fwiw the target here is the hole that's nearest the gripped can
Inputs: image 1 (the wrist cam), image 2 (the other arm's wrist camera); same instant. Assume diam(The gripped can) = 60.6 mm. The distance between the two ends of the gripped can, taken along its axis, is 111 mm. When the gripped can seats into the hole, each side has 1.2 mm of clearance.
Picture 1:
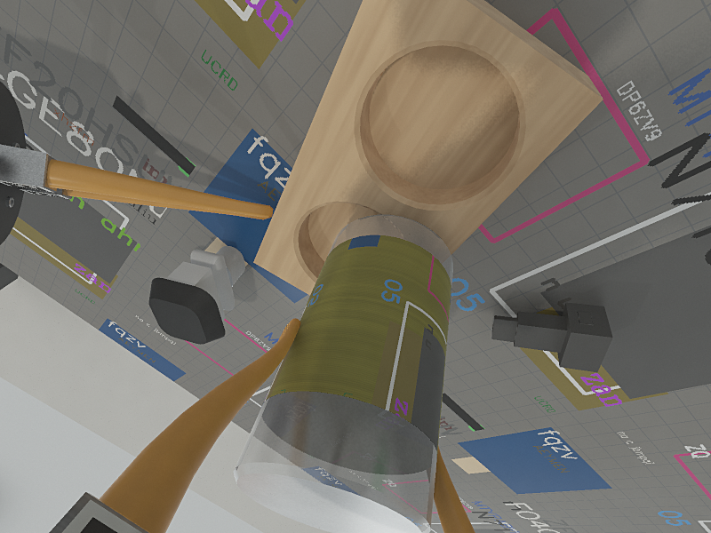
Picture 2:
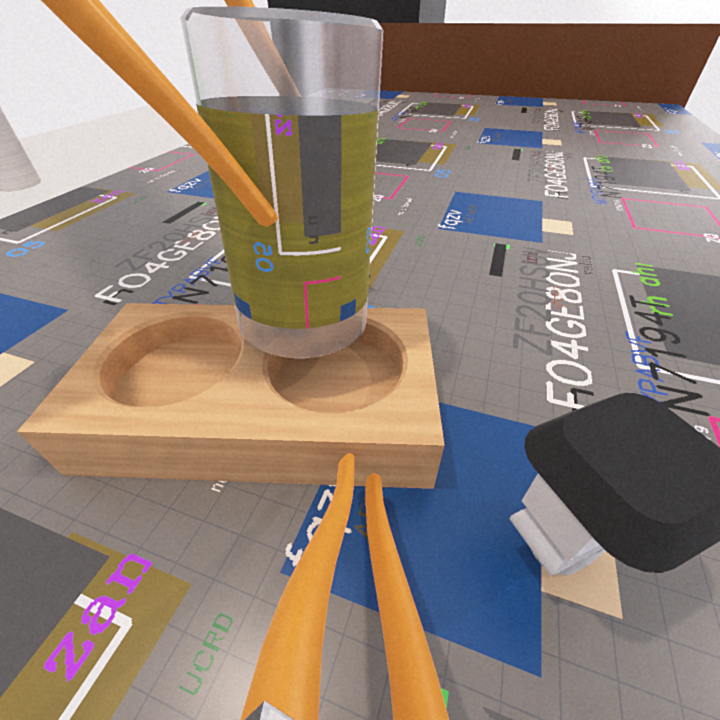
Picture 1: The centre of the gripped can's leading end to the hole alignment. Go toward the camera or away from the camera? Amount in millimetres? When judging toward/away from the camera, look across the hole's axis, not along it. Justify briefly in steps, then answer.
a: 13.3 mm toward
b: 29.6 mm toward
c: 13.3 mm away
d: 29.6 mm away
Picture 1: leading end at [391, 262], hole at [351, 256]
Picture 2: leading end at [304, 322], hole at [335, 356]
Let g be the gap along the axis, d the offset away from picture 1's camera, and s the offset to the right in picture 1
s ≈ 20.0 mm
In picture 1 it looks -6.7 mm out along the axis: 0.67 g + 0.74 d - 0.06 s = -6.7
In picture 2 it looks -14.1 mm across the axis (right is positive): 1.0 d - 0.04 s = -14.1
Solving: g = 6.5 mm, d = -13.3 mm
=> c
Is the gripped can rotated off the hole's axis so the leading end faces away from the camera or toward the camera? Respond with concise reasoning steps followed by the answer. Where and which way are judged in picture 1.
If it were straight, the gripped can would be seen about 40° from end-on
It's seen about 44° from end-on
Its back end leans 44 - 40 = 4° away from the camera, so its leading end points toward the camera
=> toward
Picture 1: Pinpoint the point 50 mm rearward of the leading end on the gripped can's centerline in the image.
[370, 344]
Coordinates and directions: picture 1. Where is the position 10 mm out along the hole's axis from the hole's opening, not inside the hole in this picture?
[345, 268]
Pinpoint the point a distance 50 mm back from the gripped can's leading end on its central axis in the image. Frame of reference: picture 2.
[297, 218]
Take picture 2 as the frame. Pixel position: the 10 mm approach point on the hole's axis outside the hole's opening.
[334, 340]
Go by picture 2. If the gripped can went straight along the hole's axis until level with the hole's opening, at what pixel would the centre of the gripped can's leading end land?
[305, 332]
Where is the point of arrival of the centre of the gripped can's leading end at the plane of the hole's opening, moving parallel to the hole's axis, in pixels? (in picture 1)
[394, 254]
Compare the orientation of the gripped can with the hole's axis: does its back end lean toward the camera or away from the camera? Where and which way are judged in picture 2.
away
